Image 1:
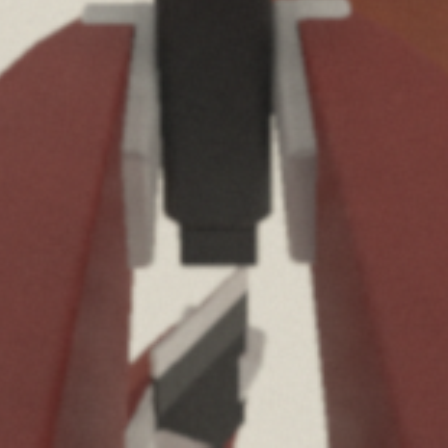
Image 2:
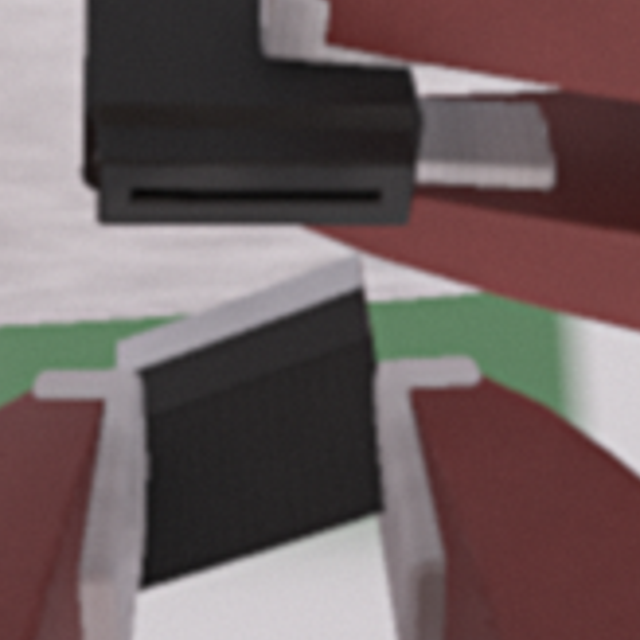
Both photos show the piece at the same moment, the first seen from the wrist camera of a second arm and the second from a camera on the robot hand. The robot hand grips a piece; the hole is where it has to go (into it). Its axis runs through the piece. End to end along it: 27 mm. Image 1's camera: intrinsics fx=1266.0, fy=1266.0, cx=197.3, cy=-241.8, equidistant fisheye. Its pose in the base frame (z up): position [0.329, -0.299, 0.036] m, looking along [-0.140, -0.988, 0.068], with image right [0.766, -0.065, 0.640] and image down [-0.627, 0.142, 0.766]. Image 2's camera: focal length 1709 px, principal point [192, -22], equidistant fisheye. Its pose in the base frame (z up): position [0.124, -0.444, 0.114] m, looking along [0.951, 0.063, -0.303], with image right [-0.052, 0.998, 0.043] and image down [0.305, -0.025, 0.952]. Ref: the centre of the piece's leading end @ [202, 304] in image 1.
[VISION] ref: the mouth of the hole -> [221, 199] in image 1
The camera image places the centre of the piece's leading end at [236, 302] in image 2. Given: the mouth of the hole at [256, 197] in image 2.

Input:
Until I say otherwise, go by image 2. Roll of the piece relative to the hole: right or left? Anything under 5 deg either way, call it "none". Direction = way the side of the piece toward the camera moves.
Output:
left
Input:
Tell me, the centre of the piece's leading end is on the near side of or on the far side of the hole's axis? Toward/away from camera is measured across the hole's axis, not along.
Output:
near side
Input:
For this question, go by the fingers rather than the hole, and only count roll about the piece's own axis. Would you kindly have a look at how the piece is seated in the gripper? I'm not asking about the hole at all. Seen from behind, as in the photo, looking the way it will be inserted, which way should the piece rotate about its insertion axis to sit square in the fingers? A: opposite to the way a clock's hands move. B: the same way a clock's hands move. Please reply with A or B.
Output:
B
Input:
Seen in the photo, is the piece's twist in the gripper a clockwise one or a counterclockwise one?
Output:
It's a counterclockwise twist.
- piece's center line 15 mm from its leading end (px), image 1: [203, 398]
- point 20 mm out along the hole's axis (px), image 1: [224, 339]
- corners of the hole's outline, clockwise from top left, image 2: [133, 190], [379, 191], [377, 203], [132, 201]
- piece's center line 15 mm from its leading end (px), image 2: [247, 433]
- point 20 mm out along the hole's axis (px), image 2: [271, 351]
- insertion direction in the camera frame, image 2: [-0.04, -0.56, 0.83]
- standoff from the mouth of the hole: 16.7 mm
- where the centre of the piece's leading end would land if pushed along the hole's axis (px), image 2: [226, 174]
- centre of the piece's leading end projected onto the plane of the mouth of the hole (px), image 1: [199, 187]
